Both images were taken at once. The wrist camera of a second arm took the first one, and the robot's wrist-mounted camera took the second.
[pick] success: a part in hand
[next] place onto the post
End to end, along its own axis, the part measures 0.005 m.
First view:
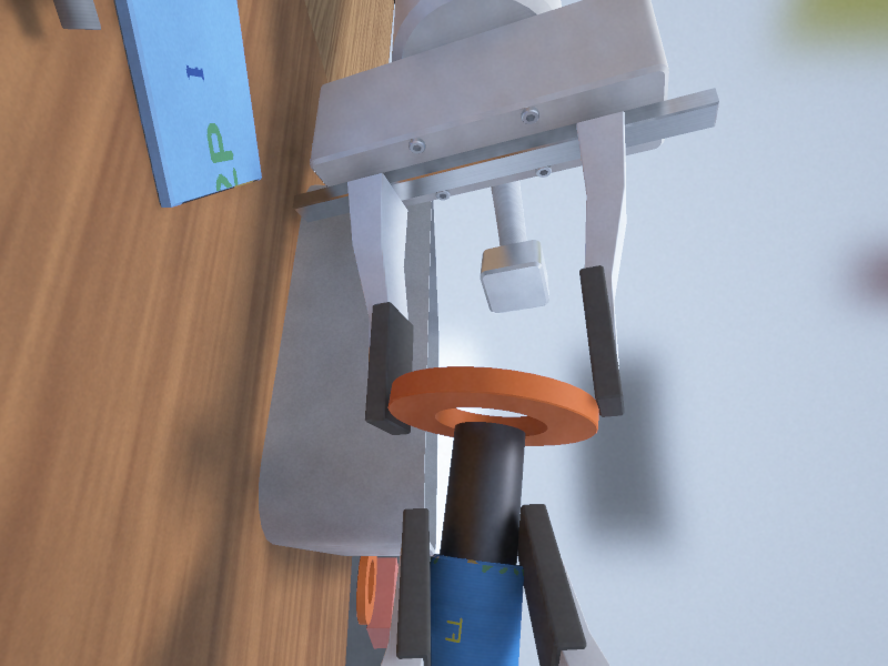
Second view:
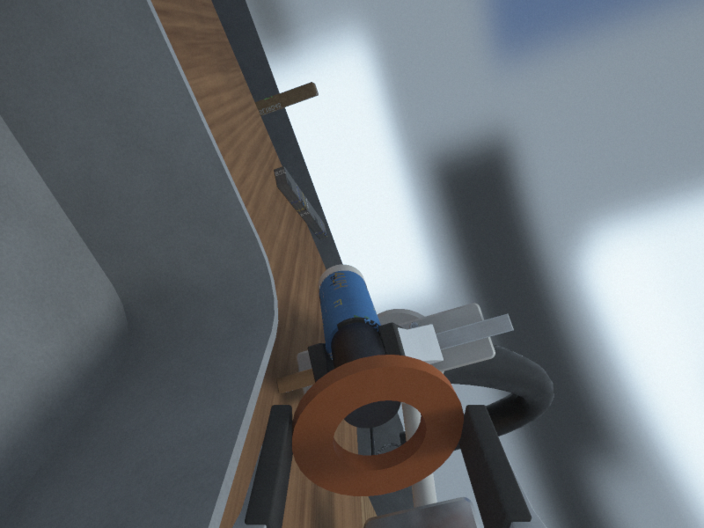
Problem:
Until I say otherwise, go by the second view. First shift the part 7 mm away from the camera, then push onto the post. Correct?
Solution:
Not yet. That move goes the wrong way. Shift the part 7 mm toward the camera. Then guide it straight on.

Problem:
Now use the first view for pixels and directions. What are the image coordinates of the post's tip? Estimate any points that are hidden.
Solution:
[489, 430]

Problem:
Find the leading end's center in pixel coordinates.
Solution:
[490, 423]

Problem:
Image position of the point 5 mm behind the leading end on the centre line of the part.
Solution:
[492, 403]

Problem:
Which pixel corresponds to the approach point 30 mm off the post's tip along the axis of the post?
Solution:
[500, 323]

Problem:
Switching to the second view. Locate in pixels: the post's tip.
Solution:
[370, 405]

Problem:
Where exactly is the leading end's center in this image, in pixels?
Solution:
[376, 422]

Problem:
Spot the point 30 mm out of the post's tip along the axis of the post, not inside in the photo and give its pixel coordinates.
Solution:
[395, 504]

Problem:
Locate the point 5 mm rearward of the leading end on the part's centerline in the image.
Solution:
[380, 436]

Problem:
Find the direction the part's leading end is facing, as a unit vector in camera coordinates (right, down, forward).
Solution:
[-0.15, -0.42, 0.90]

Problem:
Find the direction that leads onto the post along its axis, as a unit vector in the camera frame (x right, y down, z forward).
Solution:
[-0.15, -0.42, 0.90]

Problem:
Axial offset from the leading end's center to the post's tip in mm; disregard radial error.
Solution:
0 mm

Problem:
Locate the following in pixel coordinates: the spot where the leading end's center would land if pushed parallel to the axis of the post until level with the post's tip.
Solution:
[376, 422]

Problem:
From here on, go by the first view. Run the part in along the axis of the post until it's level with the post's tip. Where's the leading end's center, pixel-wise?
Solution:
[490, 424]

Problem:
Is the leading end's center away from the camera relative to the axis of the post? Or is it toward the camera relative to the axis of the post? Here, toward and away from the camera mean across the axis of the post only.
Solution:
toward

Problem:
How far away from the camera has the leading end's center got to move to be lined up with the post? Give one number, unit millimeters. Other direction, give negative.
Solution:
7
